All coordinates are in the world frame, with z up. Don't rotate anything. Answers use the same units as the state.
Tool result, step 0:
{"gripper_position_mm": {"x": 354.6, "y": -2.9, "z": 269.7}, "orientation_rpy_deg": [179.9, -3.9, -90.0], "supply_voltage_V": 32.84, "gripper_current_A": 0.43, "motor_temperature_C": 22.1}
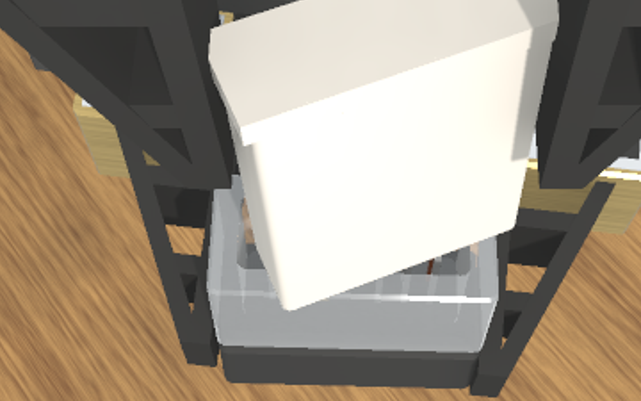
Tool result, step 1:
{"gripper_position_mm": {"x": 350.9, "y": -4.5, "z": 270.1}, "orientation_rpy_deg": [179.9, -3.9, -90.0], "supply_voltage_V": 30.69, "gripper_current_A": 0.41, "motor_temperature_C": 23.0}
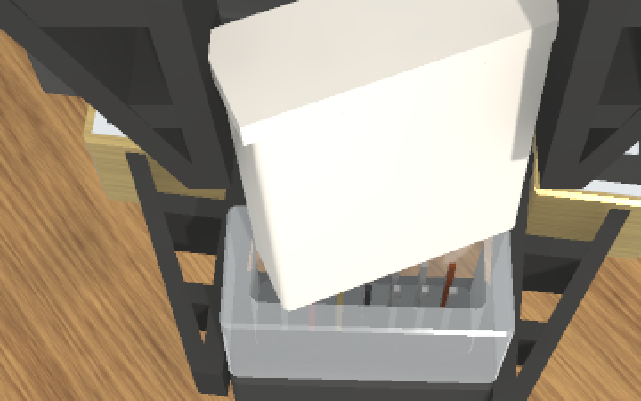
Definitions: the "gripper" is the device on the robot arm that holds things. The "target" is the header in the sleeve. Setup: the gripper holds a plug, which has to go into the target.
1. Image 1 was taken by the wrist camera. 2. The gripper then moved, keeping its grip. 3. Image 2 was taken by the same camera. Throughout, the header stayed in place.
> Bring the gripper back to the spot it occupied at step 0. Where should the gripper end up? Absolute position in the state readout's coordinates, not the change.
{"x": 354.6, "y": -2.9, "z": 269.7}
